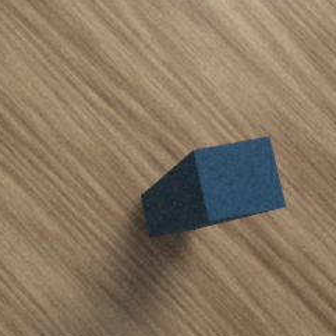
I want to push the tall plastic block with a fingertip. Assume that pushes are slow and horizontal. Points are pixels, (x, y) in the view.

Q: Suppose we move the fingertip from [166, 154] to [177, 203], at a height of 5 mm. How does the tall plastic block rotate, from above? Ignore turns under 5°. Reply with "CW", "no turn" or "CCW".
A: CW
